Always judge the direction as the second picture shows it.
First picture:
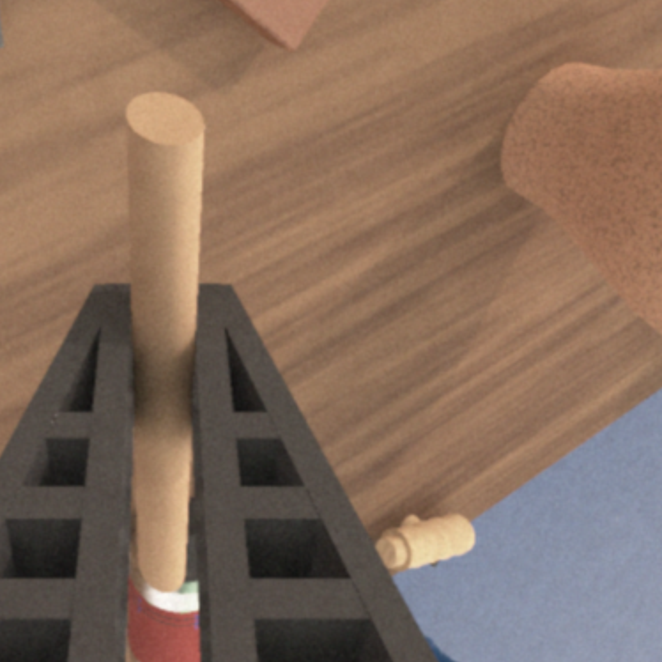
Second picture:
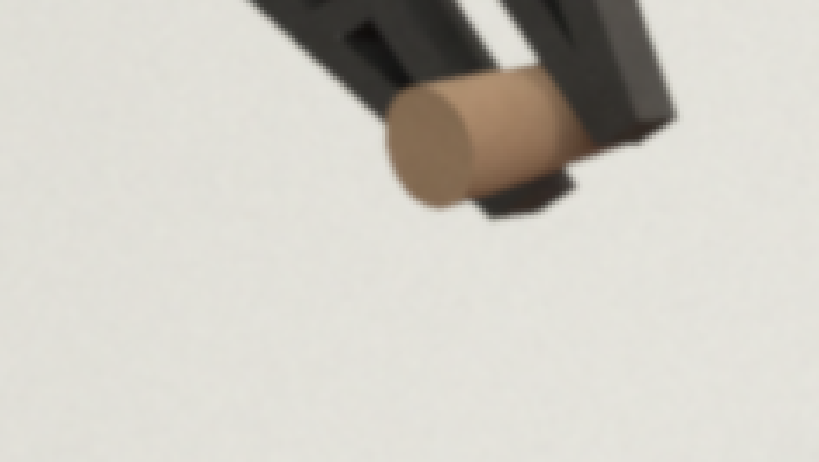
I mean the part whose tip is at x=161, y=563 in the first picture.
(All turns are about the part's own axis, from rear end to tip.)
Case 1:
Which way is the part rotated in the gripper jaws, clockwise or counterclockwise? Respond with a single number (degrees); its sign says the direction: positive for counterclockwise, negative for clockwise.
-18

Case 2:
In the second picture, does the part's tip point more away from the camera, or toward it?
Toward

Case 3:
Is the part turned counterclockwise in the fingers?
No
